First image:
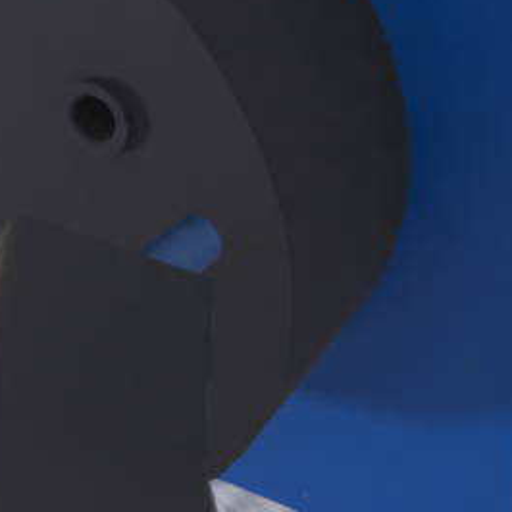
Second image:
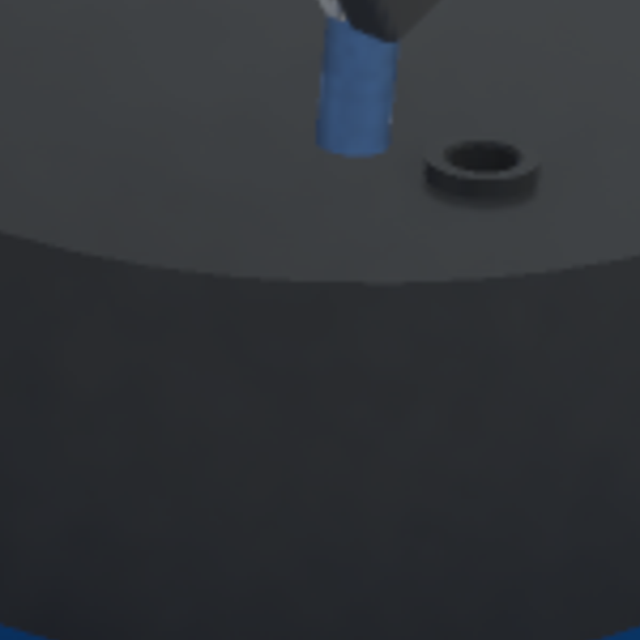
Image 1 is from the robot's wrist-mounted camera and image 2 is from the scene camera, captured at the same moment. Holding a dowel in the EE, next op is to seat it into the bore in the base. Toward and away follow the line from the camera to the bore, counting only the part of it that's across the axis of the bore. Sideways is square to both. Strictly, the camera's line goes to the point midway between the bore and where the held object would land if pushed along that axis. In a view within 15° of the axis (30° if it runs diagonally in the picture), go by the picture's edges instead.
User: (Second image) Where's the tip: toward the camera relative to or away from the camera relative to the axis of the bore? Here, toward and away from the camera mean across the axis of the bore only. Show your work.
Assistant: The second image: tip at (352, 142), bore at (482, 156)
The first image: tip at (199, 238), bore at (92, 120)
Let g be the gap along the axis, d the offset away from the second image's camera, and s the offset to the right in the second image
s ≈ -9.1 mm
In the second image it looks 0.5 mm out along the axis: 0.92 g + 0.4 d + 0.01 s = 0.5
In the first image it looks 14.7 mm across the axis (down is positive): -0.43 d - 0.9 s = 14.7
Solving: g = 7.2 mm, d = -15.1 mm
=> Toward

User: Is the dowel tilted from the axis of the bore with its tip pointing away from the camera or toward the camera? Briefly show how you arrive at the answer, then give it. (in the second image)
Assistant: Tip at (352, 142)
10 mm back along its center line: (365, 0)
If it were straight, that would be at (359, 3)
The difference has a component of 3.8 px away from the camera
At about 5.43 px/mm, that's 3.8 / 5.43 = 0.7 mm
Its tail end leans asin(0.7 / 10) = 4° that way, so its tip points toward the camera
=> Toward

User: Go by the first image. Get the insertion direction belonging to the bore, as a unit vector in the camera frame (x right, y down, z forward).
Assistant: [0.44, -0.37, 0.82]

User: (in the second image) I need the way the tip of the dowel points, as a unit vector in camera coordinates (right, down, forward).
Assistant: [-0.12, 0.97, 0.22]

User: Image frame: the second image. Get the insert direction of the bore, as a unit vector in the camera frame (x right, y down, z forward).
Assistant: [-0.09, 0.95, 0.29]

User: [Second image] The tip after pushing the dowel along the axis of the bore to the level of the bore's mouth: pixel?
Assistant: (347, 239)

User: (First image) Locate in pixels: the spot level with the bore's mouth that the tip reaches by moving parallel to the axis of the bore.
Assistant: (237, 203)

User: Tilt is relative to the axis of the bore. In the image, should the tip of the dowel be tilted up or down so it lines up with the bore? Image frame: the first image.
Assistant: up

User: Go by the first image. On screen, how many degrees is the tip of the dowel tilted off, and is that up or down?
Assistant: 4°, down

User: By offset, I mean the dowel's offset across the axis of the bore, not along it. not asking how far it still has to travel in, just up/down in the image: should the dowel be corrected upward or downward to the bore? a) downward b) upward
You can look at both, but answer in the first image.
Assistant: b
